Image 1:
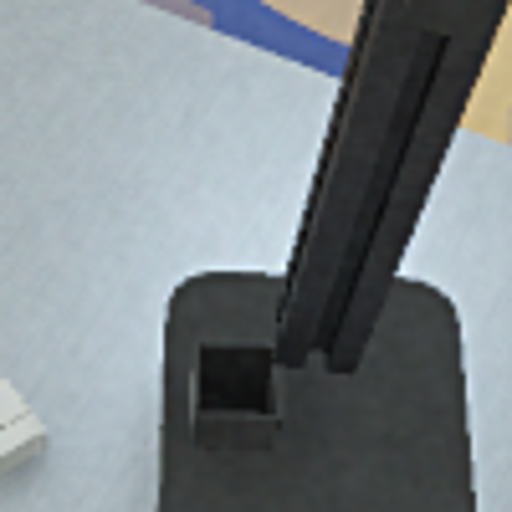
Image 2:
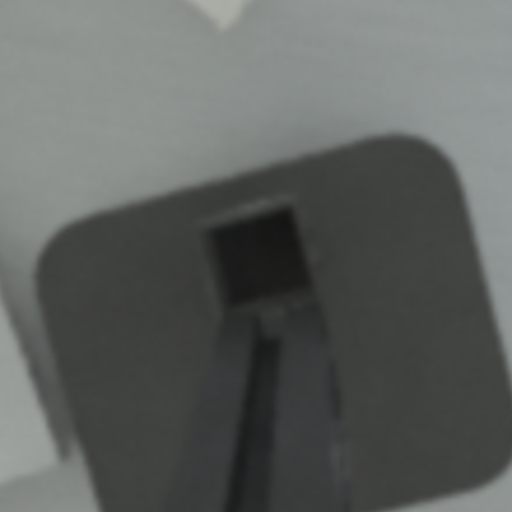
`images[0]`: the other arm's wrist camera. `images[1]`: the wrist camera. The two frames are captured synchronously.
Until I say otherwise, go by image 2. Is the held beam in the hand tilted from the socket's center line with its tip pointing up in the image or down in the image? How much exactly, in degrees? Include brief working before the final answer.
Tip at [281, 357]
50 mm back along its center line: [274, 448]
If it were straight, that would be at [273, 425]
The difference has a component of 23.1 px down in the image
At about 8.62 px/mm, that's 23.1 / 8.62 = 2.7 mm
Its tail end leans asin(2.7 / 50) = 3° that way, so its tip points up in the image
Answer: up, 3°

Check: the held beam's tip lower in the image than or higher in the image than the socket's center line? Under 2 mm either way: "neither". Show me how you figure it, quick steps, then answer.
Tip at [281, 357], socket at [258, 264]
Gap along the axis ≈ 15.6 mm
Pushed straight in, it lands at [283, 342]
Its miss has a component of 78.3 px down in the image
Scale that way ≈ 6.23 px/mm
Offset = 78.3 / 6.23 = 12.6 mm
Answer: lower

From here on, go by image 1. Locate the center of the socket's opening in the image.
[237, 378]

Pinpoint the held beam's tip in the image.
[315, 336]

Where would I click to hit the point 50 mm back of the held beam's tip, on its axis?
[375, 164]

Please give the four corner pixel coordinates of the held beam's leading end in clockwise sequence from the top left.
[277, 297], [356, 307], [354, 375], [273, 365]

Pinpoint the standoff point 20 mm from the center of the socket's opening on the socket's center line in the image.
[246, 322]

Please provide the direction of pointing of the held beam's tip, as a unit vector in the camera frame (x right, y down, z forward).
[-0.05, 0.45, 0.89]

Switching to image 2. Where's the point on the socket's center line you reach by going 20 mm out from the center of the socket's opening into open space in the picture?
[253, 276]

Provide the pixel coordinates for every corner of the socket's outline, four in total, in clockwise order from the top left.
[199, 230], [292, 204], [317, 298], [224, 322]

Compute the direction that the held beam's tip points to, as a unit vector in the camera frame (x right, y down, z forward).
[0.05, -0.19, 0.98]

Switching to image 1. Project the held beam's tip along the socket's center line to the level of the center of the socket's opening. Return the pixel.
[304, 378]

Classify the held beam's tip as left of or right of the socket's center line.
right
